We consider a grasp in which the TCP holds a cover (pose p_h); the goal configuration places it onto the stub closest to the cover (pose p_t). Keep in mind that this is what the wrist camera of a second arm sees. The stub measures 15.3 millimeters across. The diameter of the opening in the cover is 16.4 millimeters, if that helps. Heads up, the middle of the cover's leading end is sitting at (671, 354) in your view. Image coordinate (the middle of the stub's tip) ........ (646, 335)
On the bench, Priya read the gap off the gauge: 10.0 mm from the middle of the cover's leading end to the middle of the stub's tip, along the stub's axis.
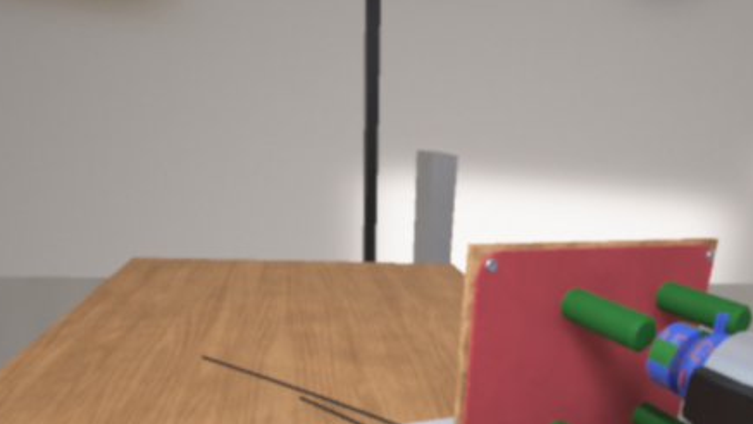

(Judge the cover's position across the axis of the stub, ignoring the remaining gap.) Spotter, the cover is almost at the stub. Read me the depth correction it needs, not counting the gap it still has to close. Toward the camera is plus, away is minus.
+6.2 mm
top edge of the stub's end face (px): (652, 322)
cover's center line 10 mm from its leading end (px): (691, 363)
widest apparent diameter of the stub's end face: 29 px
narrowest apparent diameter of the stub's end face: 19 px
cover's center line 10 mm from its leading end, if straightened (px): (691, 363)
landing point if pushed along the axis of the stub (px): (652, 345)
